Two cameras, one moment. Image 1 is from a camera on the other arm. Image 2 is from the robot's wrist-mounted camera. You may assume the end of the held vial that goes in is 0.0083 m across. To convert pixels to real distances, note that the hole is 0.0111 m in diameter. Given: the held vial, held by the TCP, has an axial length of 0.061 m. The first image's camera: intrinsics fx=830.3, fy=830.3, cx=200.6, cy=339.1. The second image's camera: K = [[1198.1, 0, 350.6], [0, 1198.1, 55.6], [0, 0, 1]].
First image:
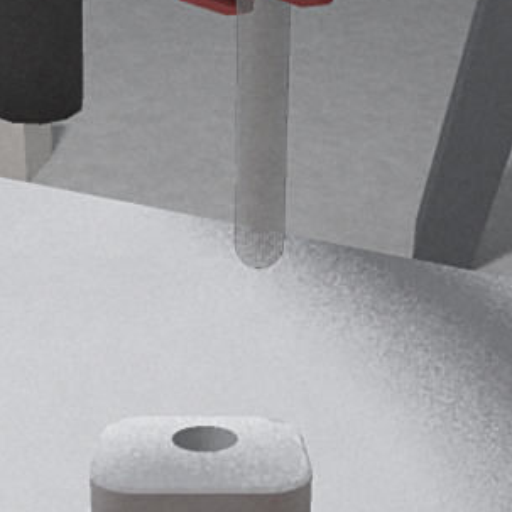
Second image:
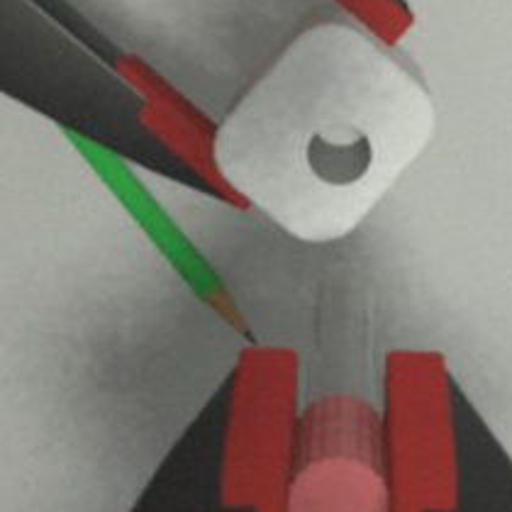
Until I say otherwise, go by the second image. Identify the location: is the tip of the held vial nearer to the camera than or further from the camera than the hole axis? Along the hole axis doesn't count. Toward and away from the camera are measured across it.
Further
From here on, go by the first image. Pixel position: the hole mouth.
(204, 438)
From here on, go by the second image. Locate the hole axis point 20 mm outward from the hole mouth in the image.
(337, 187)
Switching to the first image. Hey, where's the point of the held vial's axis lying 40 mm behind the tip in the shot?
(263, 11)
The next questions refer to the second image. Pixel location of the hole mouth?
(339, 154)
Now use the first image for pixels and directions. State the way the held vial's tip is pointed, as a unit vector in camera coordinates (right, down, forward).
[0.00, 0.96, 0.28]
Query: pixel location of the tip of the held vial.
(258, 268)
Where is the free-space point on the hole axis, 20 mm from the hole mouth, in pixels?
(204, 321)
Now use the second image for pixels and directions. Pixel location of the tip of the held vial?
(343, 282)
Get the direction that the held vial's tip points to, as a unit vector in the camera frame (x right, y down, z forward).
[0.00, -0.18, 0.98]
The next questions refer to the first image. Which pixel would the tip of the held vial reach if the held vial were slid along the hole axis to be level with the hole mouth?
(255, 418)
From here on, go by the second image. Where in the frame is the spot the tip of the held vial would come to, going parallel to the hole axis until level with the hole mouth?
(344, 225)
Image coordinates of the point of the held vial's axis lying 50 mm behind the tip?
(339, 448)
